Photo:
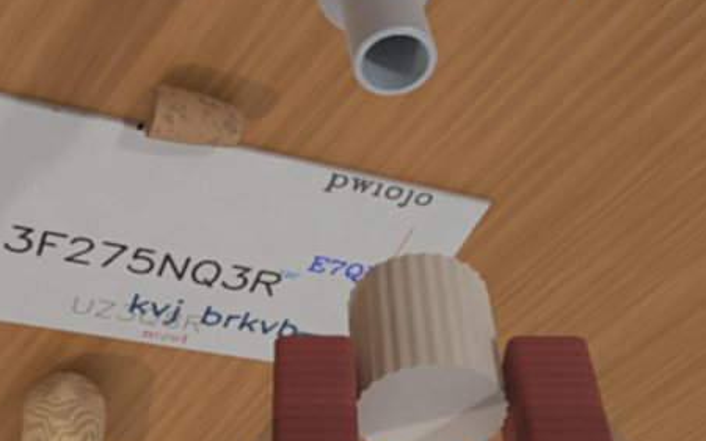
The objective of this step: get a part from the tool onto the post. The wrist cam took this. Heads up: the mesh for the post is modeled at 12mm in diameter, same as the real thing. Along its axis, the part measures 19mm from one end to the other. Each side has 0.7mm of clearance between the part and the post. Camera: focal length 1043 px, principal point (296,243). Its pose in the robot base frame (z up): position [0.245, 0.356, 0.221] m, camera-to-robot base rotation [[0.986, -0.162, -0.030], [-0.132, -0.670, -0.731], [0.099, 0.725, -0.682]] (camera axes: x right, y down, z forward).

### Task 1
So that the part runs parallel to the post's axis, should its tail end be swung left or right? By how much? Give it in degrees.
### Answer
5° right

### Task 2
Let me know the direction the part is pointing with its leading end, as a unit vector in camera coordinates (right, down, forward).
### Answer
[0.00, -0.68, 0.73]

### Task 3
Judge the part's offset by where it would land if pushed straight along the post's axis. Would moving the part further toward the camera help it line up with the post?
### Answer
Yes

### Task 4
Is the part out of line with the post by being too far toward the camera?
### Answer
No

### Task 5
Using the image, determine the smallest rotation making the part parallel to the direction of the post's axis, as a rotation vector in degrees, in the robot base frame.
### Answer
[4, 5, 0]

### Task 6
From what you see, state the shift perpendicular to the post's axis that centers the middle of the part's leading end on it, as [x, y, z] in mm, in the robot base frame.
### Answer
[3.0, 16.8, 0.0]

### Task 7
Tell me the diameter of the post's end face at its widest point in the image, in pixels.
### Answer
85

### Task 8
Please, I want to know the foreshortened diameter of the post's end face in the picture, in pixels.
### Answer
66

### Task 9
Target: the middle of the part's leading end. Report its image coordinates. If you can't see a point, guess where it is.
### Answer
(417,303)

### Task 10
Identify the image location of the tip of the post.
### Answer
(395,63)

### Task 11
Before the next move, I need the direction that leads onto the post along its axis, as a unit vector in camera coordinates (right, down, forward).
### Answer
[-0.10, -0.72, 0.68]

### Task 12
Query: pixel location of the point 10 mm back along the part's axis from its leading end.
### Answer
(424,360)

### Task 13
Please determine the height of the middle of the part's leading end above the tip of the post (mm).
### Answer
30

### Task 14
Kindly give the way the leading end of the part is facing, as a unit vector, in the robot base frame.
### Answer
[0.09, -0.08, -0.99]

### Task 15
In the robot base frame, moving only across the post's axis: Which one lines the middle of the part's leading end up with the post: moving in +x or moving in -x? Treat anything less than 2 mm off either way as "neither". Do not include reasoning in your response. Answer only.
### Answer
+x

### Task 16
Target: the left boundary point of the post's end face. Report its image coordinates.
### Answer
(354,73)

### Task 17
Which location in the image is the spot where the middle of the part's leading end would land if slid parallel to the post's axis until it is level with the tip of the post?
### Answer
(382,153)

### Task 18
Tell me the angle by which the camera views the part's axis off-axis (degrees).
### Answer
47

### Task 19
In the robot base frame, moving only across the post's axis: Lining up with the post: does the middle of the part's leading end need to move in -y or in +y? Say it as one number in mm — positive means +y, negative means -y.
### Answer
17

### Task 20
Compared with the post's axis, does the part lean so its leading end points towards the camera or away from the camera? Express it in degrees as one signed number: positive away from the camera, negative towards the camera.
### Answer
5

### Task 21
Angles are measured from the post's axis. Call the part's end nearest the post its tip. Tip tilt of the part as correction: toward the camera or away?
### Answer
As correction, the tip should be tilted 5° toward the camera.
